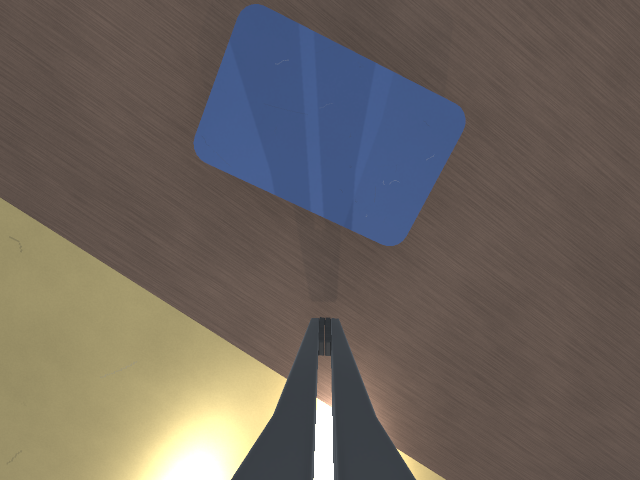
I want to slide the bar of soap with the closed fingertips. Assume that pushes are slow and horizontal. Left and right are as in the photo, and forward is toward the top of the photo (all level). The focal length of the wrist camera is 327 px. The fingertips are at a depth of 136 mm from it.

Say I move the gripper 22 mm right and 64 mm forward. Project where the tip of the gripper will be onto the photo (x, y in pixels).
[383, 165]

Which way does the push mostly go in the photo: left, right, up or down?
up

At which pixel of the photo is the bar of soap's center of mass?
[327, 137]

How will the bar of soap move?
It slides, and turns counterclockwise by about 30° (seen from above).

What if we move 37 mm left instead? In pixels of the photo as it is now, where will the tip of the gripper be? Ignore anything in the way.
[237, 322]

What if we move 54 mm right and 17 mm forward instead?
[459, 285]

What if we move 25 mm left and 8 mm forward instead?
[263, 304]
